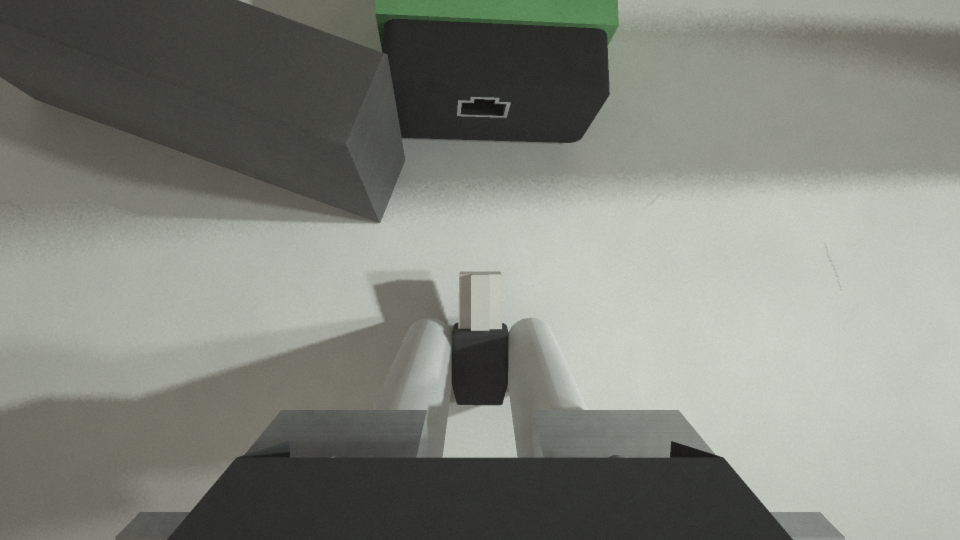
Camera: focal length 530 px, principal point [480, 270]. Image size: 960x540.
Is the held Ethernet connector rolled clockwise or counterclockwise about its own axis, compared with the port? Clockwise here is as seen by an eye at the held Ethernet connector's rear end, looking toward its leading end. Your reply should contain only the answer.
Counterclockwise
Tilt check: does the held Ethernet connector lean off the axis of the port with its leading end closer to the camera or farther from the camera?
Closer
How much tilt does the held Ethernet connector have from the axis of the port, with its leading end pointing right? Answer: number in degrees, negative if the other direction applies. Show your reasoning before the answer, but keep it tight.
Leading end at [480, 272]
30 mm back along its center line: [479, 380]
If it were straight, that would be at [480, 385]
The difference has a component of 1.0 px left
At about 3.71 px/mm, that's 1.0 / 3.71 = 0.3 mm
Its rear end leans asin(0.3 / 30) = 1° that way, so its leading end points right
So: 1
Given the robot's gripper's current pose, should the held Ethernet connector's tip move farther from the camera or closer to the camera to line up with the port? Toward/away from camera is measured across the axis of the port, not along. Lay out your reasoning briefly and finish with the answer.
Leading end at [480, 272], port at [483, 109]
Gap along the axis ≈ 45.6 mm
Pushed straight in, it lands at [480, 115]
Its miss has a component of 6.2 px farther from the camera
Scale that way ≈ 1.63 px/mm
Offset = 6.2 / 1.63 = 3.8 mm
So: Closer
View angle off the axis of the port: 63 degrees
